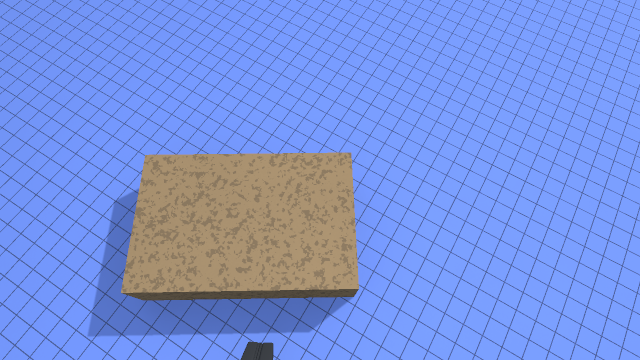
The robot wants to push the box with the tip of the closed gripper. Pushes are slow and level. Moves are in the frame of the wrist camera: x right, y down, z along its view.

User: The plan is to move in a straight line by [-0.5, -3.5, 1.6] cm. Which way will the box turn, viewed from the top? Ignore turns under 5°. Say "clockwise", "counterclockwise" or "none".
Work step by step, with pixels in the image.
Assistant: The push goes from [260, 354] to [253, 259].
In the image, it goes mostly up.
The center of mass is at [248, 225].
The push's line passes through the center of mass.
Pushing up, through the center of mass, slides it with almost no turn.
Answer: none
